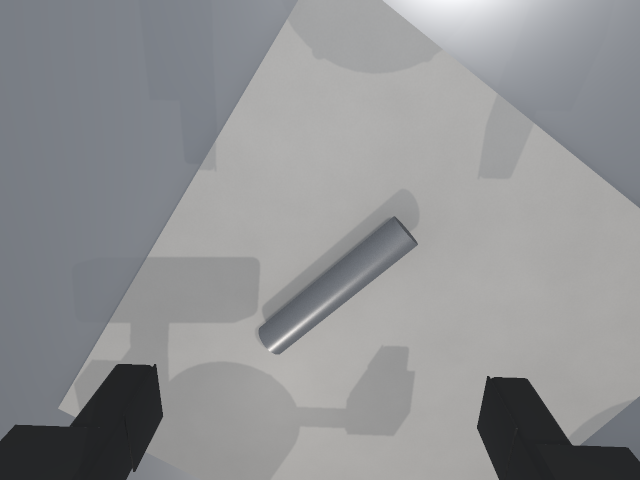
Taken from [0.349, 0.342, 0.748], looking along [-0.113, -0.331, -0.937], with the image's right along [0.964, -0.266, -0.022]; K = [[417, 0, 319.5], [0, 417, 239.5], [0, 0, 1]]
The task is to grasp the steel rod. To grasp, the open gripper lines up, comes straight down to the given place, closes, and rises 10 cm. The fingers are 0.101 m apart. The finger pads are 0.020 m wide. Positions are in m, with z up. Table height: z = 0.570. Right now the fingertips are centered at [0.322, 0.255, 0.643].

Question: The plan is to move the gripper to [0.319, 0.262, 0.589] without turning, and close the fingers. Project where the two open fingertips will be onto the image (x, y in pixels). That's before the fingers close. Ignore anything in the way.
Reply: [193, 293] and [427, 300]

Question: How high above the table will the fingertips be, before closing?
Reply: 0.019 m

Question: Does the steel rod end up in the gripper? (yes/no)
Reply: no
